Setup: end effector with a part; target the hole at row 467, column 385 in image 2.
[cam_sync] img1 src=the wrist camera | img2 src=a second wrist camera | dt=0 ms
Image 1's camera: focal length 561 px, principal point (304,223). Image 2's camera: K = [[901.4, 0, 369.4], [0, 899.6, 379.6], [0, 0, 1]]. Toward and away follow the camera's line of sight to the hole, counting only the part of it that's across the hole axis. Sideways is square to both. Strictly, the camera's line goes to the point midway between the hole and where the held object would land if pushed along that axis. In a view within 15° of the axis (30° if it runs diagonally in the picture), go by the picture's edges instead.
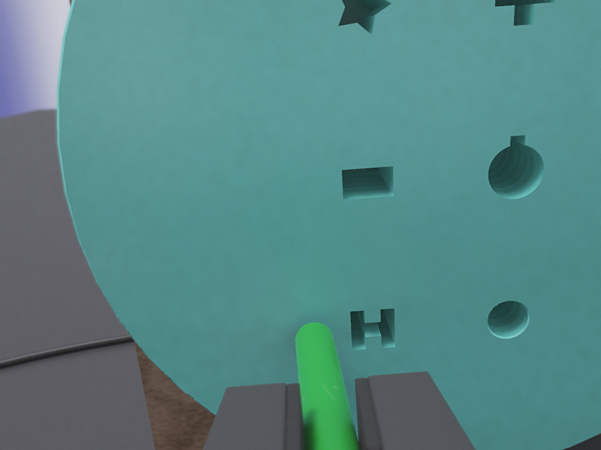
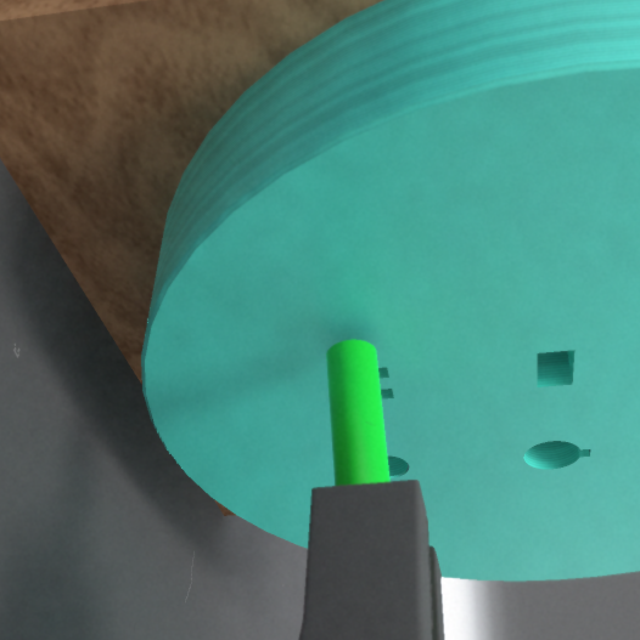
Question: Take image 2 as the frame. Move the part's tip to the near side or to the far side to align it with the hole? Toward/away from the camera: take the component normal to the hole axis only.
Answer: Far side
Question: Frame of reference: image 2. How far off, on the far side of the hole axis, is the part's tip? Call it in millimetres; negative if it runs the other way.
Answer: -38.7
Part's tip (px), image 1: (314,340)
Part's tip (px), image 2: (351,354)
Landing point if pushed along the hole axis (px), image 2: (351,340)
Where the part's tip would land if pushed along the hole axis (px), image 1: (314,333)
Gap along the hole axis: 2.5 mm
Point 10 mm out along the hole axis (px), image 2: (386,516)
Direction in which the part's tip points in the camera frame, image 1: [-0.06, -0.24, 0.97]
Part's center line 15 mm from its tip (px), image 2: (358,442)
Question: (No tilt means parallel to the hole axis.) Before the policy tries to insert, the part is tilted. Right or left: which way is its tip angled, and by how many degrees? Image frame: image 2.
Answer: Left, 5 degrees
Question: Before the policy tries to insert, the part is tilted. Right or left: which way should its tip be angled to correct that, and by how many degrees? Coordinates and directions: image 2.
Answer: Right, 5 degrees
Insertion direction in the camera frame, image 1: [-0.02, -0.32, 0.95]
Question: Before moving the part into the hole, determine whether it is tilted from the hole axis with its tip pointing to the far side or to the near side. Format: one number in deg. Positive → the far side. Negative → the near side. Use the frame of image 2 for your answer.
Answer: -2
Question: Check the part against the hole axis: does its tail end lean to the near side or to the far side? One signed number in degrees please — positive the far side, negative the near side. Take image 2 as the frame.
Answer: 2
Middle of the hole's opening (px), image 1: (508,319)
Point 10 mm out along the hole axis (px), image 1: (527,346)
